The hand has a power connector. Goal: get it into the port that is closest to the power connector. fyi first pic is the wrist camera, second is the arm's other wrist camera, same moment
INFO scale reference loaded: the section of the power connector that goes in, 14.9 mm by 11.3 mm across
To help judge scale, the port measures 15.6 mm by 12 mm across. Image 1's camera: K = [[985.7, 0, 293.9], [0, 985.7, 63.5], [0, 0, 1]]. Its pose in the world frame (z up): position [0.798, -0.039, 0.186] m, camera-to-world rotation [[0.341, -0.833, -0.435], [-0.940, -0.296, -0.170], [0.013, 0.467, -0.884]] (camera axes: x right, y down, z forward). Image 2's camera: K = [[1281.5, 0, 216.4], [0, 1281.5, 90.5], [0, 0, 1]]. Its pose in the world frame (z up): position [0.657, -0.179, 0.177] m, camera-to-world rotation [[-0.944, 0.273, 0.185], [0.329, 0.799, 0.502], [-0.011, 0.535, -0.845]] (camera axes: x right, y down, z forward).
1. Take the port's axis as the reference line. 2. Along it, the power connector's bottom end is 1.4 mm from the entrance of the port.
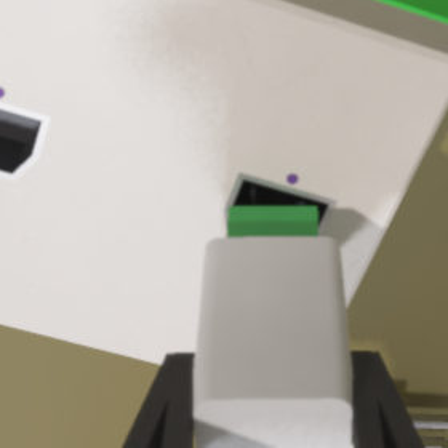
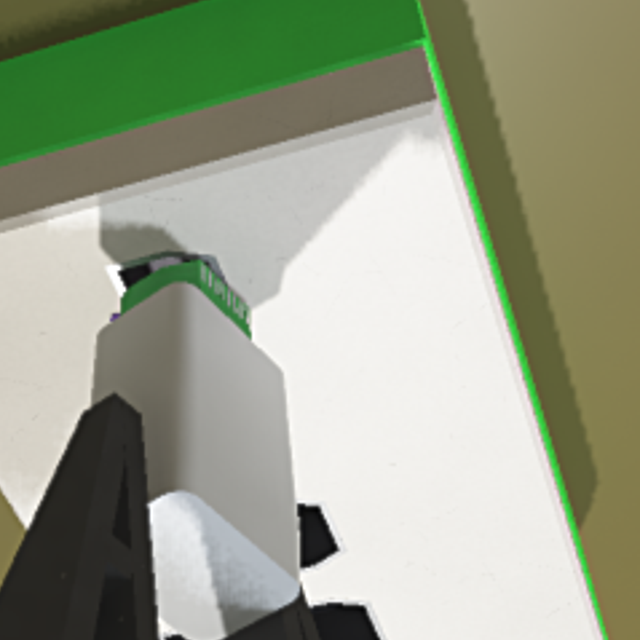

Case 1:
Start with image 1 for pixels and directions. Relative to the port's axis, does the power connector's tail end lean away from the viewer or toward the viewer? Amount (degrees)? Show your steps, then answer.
Tip at (272, 231)
30 mm back along its center line: (272, 366)
If it were straight, that would be at (271, 359)
The difference has a component of 6.9 px away from the viewer
At about 5.12 px/mm, that's 6.9 / 5.12 = 1.3 mm
Its tail end leans asin(1.3 / 30) = 2° that way, so its tip points toward the viewer
=> away, 2°
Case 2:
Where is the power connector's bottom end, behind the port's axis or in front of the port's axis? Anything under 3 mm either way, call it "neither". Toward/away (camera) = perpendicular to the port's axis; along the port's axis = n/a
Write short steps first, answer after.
Image 1: tip at (272, 231), port at (274, 218)
Image 2: tip at (191, 304), port at (179, 302)
Let g be the gap along the axis, d the offset away from image 1's camera, and s the offset to the right in image 1
s ≈ -0.4 mm
In image 1 it looks 2.2 mm out along the axis: 0.6 g + 0.8 d = 2.2
In image 2 it looks 0.3 mm out along the axis: 0.67 g - 0.49 d - 0.56 s = 0.3
Solving: g = 1.4 mm, d = 1.7 mm
=> neither
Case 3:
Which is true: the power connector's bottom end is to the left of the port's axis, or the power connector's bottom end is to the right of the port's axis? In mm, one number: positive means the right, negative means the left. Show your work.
Tip at (272, 231), port at (274, 218)
Gap along the axis ≈ 1.4 mm
Pushed straight in, it lands at (272, 226)
Its miss has a component of 2.0 px to the left
Scale that way ≈ 5.81 px/mm
Offset = 2.0 / 5.81 = 0.3 mm
=> -0.3
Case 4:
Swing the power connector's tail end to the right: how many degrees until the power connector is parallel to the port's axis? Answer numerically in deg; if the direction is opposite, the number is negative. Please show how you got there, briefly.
Tip at (272, 231)
30 mm back along its center line: (272, 366)
If it were straight, that would be at (271, 359)
The difference has a component of 1.5 px to the right
At about 6.9 px/mm, that's 1.5 / 6.9 = 0.2 mm
Its tail end leans asin(0.2 / 30) = 0° that way
=> 0
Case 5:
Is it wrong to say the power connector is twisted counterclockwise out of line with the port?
No
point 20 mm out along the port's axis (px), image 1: (274, 297)
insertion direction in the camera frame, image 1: [-0.01, -0.47, 0.88]
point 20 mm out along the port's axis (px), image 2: (173, 414)
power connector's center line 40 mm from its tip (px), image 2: (192, 553)
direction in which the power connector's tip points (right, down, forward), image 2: [-0.02, -0.51, 0.86]
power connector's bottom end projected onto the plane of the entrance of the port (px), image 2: (191, 297)
